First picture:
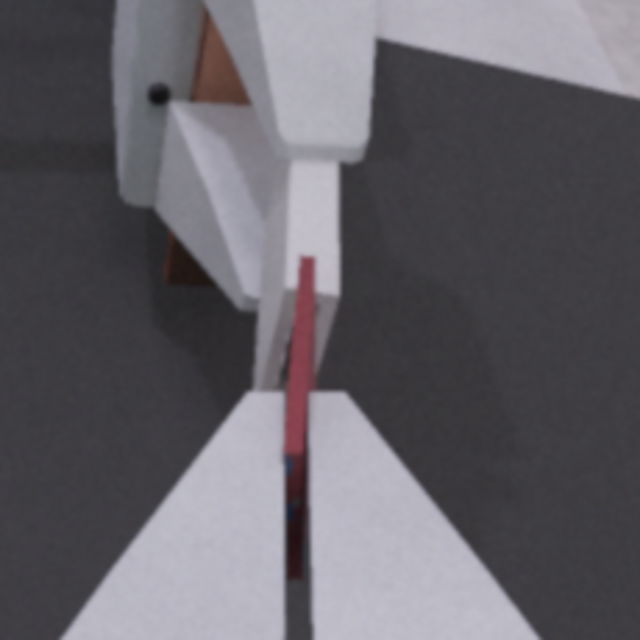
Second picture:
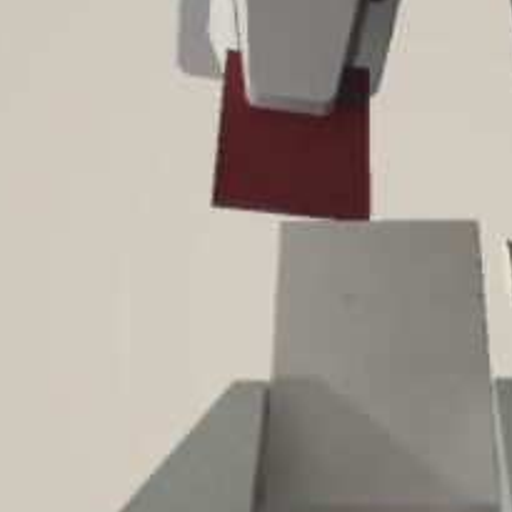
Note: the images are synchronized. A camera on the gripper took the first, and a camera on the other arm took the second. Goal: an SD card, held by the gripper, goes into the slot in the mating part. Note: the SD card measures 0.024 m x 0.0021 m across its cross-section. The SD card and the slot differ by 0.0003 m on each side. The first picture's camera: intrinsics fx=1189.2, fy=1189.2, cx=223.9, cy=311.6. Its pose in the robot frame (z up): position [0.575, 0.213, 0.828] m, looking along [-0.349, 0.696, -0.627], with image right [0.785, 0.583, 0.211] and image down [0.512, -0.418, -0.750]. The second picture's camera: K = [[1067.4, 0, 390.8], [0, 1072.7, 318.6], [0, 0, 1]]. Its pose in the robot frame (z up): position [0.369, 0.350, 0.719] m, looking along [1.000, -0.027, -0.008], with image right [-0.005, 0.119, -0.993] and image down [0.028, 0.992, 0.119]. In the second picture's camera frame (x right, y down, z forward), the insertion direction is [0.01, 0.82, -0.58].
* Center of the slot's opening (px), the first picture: (292, 364)
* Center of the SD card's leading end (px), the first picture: (307, 323)
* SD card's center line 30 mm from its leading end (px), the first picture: (294, 506)
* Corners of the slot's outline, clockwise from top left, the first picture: (299, 302), (319, 305), (286, 421), (268, 418)
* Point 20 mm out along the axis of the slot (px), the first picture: (288, 476)
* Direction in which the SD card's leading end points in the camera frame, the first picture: [0.10, -0.69, 0.72]
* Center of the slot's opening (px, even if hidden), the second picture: (378, 236)
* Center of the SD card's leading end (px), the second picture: (291, 212)
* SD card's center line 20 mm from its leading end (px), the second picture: (295, 114)
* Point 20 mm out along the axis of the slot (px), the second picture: (377, 139)
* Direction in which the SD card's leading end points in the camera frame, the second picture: [0.02, 0.84, -0.55]
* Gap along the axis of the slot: 4.7 mm
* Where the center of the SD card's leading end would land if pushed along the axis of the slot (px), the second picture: (290, 236)
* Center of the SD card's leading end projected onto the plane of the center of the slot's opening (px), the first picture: (308, 298)

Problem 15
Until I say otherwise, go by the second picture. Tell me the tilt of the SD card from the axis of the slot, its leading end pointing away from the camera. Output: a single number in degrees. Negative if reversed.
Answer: 2

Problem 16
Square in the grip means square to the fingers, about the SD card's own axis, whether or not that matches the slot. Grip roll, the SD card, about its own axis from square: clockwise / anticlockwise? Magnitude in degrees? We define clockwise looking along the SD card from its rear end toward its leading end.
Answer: 0 degrees

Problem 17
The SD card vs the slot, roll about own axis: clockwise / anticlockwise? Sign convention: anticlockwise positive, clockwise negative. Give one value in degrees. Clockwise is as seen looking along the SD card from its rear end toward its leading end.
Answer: 11

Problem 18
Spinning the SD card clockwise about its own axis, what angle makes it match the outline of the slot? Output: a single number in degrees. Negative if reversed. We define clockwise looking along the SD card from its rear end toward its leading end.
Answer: 11

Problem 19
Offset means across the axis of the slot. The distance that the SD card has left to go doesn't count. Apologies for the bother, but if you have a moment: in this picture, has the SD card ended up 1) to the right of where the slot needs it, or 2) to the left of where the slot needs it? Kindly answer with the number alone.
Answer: 2

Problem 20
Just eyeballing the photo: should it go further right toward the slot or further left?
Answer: It should go further right.

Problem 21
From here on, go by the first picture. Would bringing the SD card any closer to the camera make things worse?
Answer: Yes

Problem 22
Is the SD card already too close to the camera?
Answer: Yes
